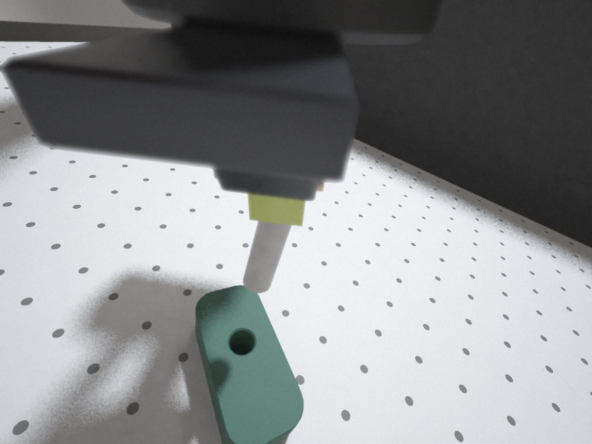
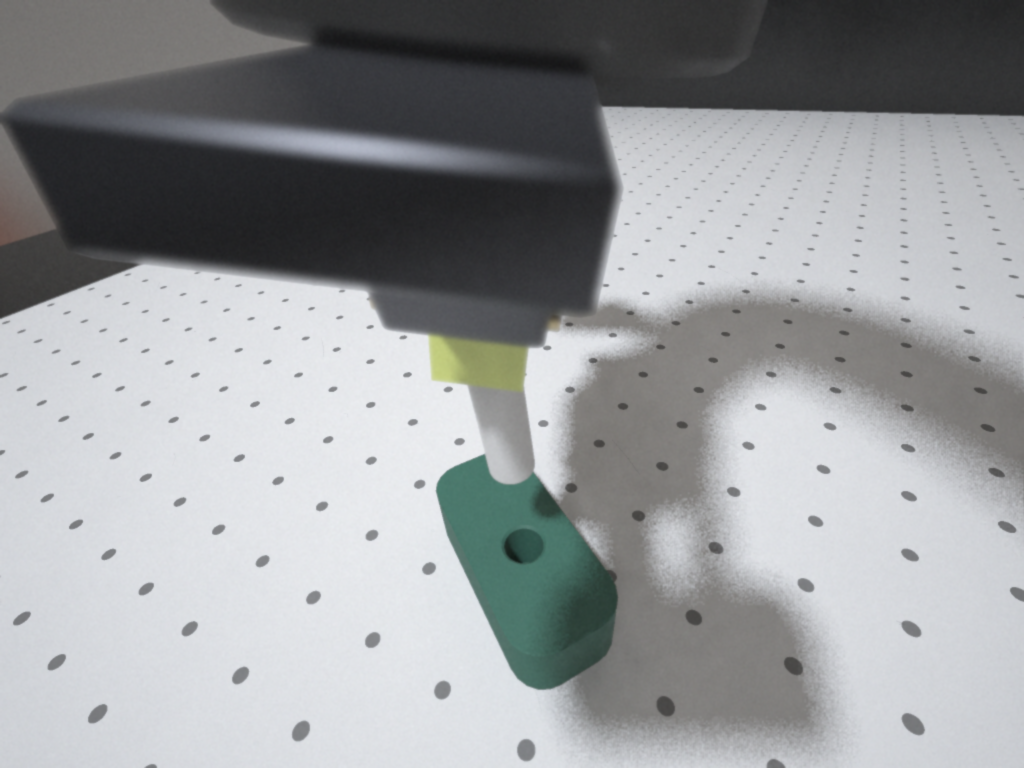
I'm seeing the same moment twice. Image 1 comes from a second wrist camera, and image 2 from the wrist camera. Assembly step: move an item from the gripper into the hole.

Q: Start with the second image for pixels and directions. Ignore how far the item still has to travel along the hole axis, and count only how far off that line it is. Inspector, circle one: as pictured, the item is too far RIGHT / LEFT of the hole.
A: Left
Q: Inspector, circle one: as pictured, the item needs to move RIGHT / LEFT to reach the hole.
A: Right
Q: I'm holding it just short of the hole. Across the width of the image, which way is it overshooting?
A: To the left.
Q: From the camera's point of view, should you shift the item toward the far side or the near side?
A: The far side
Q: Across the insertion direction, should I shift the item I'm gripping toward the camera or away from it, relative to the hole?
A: I should shift it away from the camera.
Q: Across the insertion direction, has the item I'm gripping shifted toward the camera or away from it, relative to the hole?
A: It has shifted toward the camera.
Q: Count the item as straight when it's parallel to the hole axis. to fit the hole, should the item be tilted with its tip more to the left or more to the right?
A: left
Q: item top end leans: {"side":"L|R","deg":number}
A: {"side":"L","deg":3.5}
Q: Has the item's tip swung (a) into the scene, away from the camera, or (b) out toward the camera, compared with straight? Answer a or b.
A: a
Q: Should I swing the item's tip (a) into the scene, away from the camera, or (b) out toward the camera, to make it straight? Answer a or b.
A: b
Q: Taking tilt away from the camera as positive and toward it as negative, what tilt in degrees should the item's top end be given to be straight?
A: +5.7°
